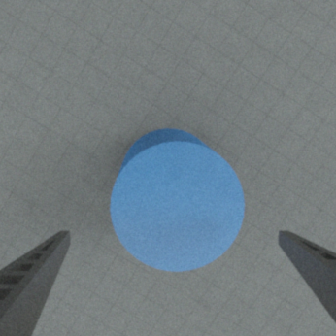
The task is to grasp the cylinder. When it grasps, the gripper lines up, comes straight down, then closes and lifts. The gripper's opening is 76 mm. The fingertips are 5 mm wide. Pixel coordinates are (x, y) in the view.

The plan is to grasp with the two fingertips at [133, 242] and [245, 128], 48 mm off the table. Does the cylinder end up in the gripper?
Yes.
